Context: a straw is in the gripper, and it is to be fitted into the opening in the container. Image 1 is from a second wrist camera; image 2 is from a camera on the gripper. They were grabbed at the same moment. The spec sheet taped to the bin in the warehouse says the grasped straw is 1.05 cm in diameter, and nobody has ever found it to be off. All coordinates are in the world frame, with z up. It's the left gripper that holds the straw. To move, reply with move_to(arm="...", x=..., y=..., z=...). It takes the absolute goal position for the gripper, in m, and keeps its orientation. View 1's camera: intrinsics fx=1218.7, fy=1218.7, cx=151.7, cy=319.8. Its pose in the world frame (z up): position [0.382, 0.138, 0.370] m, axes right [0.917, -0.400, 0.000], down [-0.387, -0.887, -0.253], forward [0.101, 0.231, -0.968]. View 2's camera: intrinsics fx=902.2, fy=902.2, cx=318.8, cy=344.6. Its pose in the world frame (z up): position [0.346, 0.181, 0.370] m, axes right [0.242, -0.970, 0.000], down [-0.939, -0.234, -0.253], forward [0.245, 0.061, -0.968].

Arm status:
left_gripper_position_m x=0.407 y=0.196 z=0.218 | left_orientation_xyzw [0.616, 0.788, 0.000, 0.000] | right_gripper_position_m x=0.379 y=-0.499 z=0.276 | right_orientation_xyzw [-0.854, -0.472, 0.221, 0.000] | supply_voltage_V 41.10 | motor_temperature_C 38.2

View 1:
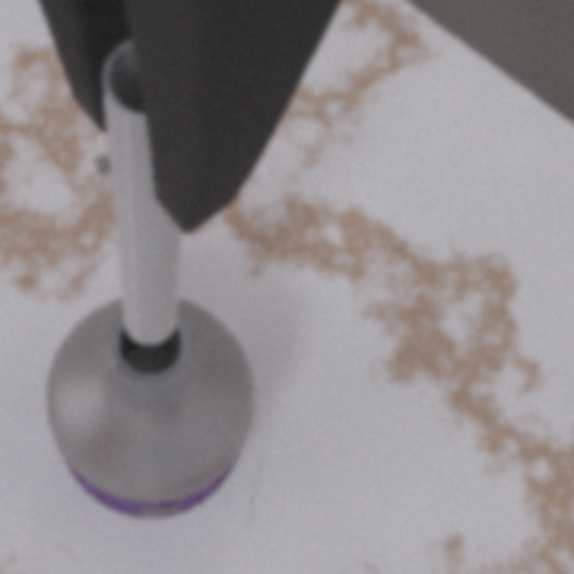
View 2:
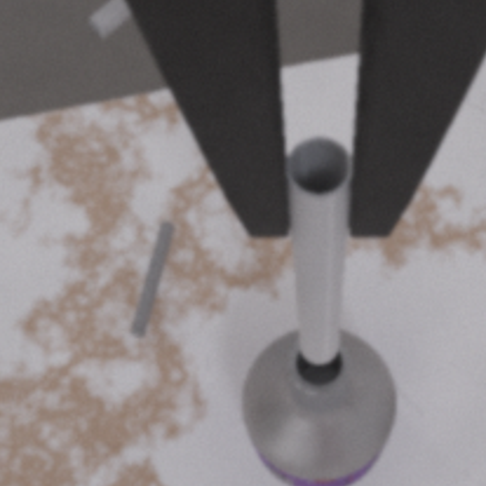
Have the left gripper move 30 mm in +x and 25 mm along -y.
move_to(arm="left", x=0.437, y=0.171, z=0.218)
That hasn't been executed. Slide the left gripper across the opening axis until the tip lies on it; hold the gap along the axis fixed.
move_to(arm="left", x=0.407, y=0.196, z=0.218)
